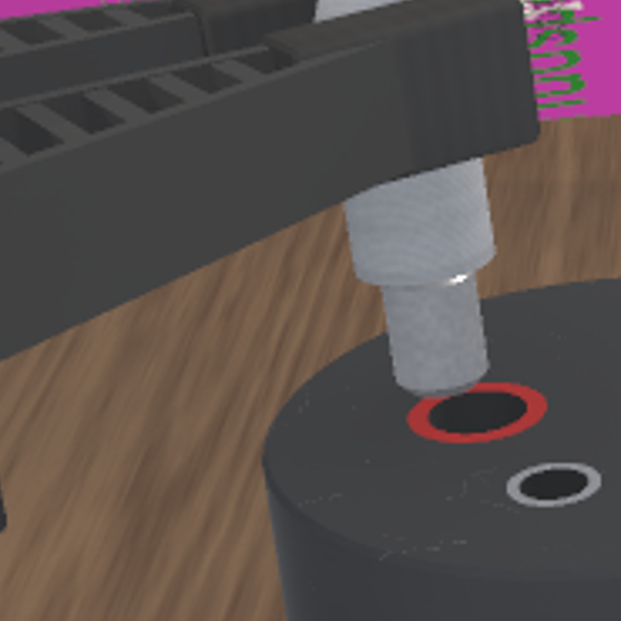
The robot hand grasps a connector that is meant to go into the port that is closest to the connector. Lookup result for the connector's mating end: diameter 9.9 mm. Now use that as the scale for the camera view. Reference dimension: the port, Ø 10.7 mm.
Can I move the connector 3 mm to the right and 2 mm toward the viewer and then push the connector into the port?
Not yet. Swing the connector's top 3.2° toward the viewer, pivoting on its lower end. Then make that move, and push it straight in.

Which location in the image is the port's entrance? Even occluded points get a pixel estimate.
(477, 412)

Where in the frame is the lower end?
(444, 385)

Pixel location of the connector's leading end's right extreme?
(476, 380)

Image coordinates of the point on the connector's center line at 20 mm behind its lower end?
(416, 207)

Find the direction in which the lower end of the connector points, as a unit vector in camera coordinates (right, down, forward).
[0.16, 0.94, 0.30]

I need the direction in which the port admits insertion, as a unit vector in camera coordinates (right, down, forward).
[0.14, 0.93, 0.35]

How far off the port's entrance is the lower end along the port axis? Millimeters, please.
3 mm

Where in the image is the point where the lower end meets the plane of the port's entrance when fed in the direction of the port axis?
(446, 408)

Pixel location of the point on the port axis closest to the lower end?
(474, 389)

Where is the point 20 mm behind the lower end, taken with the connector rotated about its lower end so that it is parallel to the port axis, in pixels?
(421, 209)
